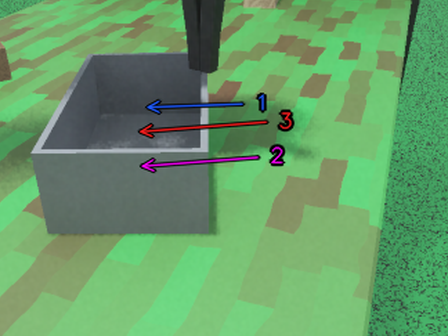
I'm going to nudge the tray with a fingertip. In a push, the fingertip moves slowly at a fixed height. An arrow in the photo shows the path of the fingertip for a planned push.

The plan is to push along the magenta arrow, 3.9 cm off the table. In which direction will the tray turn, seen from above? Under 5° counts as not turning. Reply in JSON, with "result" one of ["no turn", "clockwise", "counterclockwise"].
{"result": "clockwise"}
